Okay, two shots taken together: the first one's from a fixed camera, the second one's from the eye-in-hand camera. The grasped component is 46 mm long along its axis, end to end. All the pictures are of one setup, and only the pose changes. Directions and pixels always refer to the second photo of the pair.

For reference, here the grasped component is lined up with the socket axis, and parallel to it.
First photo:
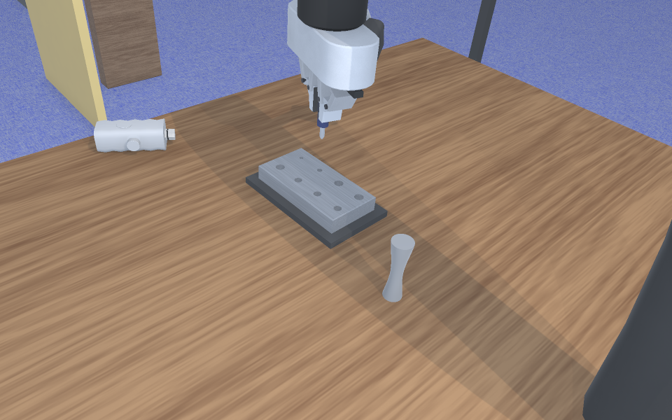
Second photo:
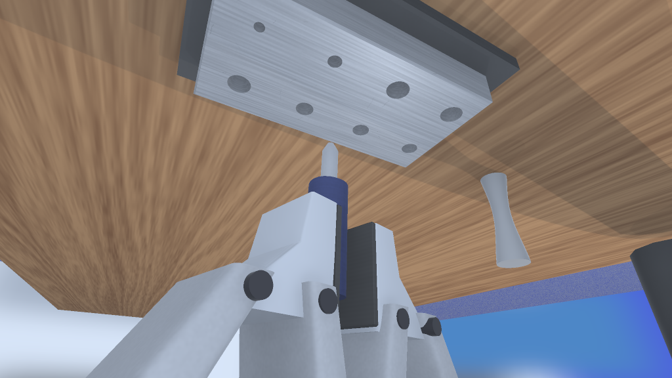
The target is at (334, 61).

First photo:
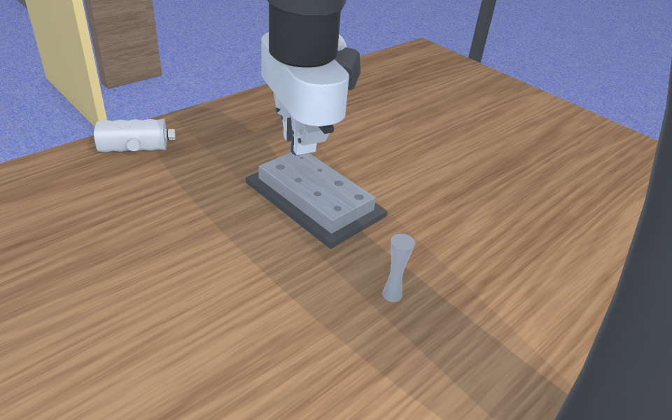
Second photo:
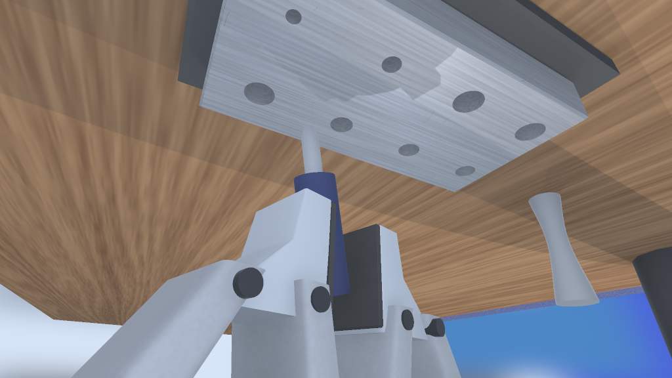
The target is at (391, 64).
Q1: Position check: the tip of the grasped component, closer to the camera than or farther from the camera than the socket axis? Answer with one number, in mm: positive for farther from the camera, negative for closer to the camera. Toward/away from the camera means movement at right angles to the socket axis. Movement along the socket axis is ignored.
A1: 10.9
